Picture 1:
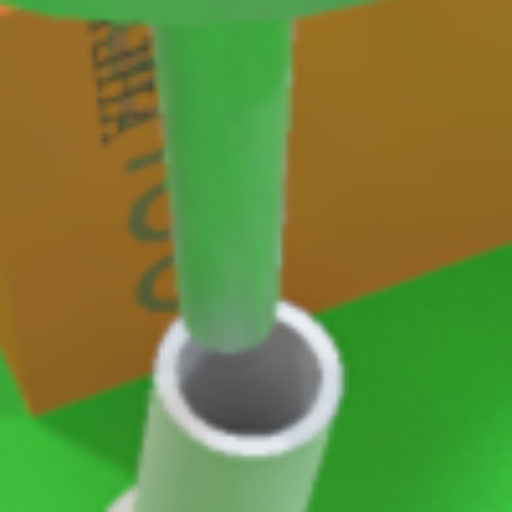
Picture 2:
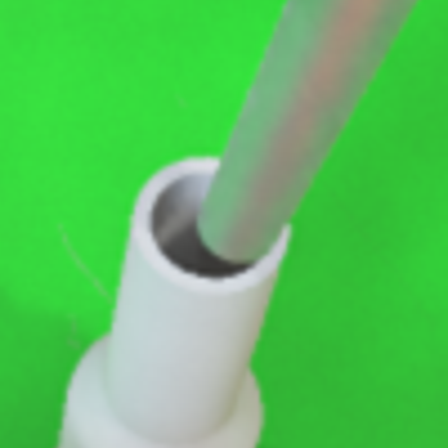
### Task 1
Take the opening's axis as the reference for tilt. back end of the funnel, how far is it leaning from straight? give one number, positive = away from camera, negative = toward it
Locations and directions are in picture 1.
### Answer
-2°
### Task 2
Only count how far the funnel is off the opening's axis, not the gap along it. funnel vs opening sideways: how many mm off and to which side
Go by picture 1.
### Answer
2 mm, left
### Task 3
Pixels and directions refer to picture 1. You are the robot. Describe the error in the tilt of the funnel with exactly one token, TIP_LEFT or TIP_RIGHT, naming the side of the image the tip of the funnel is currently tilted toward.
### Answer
TIP_RIGHT
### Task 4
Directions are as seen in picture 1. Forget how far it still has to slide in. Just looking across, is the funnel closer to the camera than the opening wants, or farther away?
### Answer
farther away
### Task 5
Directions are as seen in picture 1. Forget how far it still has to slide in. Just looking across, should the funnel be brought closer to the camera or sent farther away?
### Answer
closer
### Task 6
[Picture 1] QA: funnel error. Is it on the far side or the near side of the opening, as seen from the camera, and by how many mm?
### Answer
Far side, 2 mm
